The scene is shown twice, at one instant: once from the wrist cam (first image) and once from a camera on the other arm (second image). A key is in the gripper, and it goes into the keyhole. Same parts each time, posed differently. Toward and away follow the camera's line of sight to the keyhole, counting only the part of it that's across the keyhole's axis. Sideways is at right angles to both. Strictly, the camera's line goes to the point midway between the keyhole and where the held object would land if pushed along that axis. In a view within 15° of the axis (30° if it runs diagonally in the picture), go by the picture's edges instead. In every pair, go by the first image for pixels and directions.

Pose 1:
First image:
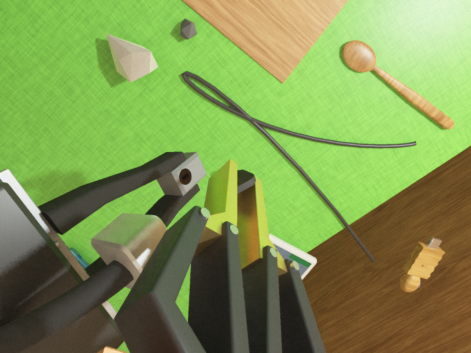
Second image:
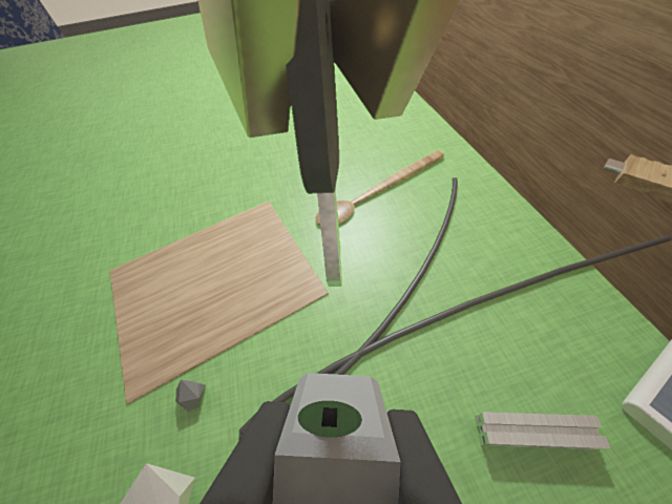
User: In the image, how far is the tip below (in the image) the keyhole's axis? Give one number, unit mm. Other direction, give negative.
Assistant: -2.4

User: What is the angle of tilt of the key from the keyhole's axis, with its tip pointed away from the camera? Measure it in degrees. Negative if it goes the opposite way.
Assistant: +28

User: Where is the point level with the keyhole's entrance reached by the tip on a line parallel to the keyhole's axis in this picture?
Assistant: (189, 173)

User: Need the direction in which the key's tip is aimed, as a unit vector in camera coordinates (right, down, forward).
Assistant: [-0.37, -0.19, 0.91]

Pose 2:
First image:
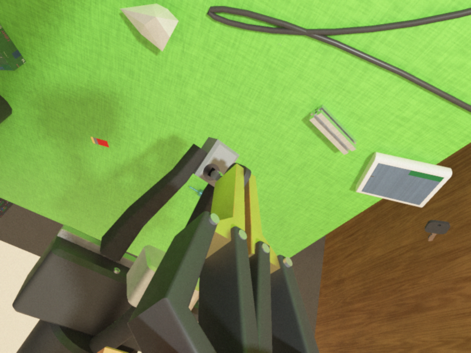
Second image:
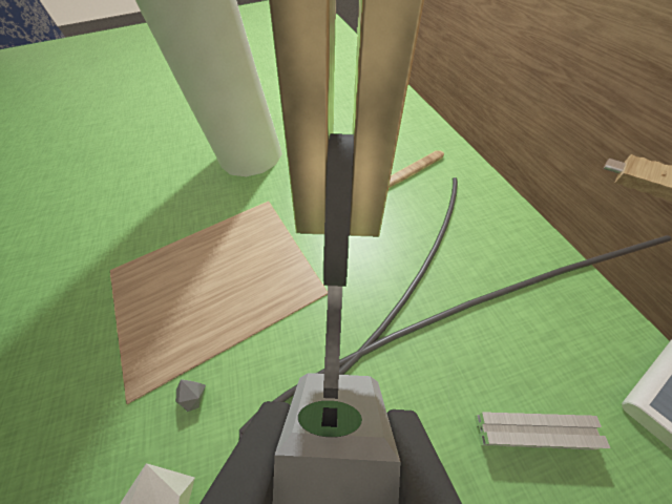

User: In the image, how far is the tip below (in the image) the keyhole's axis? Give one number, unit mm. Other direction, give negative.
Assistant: 0.0

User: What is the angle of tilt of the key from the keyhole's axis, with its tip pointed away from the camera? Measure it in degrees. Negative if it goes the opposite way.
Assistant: 0

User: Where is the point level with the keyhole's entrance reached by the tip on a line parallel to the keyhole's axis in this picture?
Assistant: (211, 172)

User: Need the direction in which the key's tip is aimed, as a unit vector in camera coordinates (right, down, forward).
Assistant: [-0.37, -0.19, 0.91]
